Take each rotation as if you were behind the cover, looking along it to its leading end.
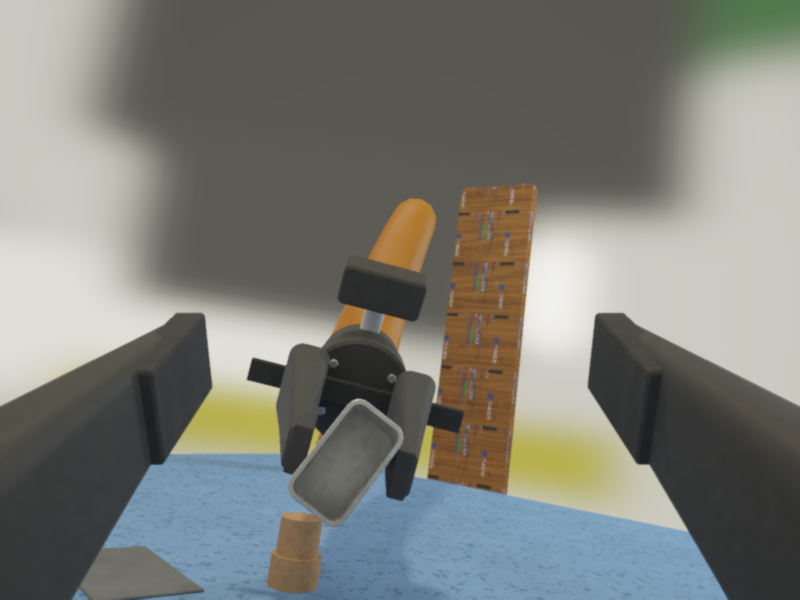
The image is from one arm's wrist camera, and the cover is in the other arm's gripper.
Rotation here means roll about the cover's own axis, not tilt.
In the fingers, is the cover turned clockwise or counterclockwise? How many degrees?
Counterclockwise, 24.1°
